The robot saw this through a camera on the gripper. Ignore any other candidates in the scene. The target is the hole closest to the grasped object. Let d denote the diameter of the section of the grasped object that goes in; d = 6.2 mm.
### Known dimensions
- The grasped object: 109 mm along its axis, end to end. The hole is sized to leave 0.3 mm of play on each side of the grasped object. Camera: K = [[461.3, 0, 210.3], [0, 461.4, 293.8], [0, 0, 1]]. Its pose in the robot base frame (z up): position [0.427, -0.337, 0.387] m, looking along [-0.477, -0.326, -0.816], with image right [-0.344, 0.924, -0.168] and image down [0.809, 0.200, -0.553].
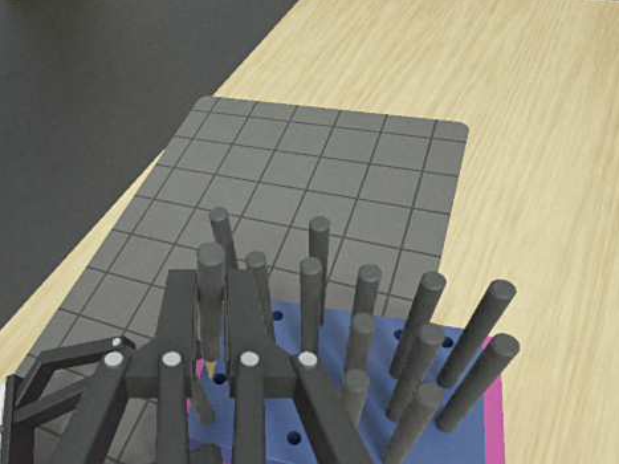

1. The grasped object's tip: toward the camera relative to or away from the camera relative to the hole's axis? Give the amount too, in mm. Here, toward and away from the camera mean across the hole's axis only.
toward, 3.5 mm
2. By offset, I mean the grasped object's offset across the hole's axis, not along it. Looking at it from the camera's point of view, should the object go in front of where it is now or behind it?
behind
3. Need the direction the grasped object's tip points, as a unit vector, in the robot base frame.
[-0.03, -0.19, -0.98]
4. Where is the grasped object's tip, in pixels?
(210,376)
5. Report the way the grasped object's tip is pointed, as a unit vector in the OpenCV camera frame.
[0.00, 0.48, 0.88]
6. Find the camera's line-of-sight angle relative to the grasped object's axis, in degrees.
19°
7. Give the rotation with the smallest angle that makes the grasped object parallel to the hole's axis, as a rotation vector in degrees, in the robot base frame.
[11, -2, 0]
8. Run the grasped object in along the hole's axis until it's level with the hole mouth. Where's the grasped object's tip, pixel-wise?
(215,387)
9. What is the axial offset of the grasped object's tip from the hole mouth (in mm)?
13.8 mm
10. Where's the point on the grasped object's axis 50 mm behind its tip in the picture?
(210,335)
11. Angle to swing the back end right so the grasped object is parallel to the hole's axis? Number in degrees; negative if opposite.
-7
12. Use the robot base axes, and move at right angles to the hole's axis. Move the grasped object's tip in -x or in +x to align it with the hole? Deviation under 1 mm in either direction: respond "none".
-x
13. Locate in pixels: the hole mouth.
(219,378)
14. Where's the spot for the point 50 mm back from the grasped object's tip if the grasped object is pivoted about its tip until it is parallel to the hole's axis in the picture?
(189,325)
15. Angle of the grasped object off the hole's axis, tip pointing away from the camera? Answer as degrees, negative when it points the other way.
8
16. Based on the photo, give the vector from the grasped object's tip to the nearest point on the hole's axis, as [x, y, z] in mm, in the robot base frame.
[-5.0, 0.6, 0.0]
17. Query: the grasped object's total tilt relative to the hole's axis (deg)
11°
